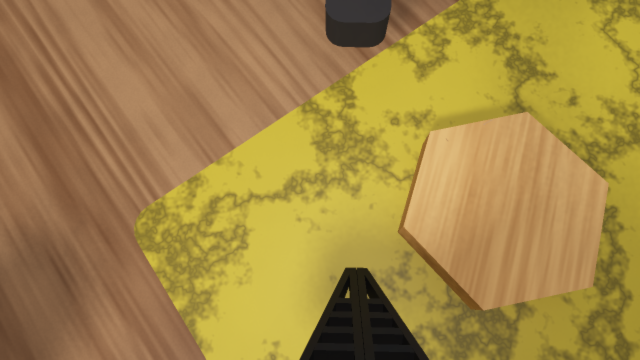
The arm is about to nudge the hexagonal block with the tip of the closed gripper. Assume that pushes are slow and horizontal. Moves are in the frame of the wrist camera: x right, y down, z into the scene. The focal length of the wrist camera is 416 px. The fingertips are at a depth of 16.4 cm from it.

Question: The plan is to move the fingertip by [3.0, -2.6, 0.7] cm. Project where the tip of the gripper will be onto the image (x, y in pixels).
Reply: [427, 205]

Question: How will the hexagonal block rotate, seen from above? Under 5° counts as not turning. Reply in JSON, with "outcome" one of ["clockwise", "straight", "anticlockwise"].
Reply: {"outcome": "clockwise"}

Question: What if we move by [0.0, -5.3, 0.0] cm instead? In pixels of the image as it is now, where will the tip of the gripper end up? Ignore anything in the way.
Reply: [356, 139]
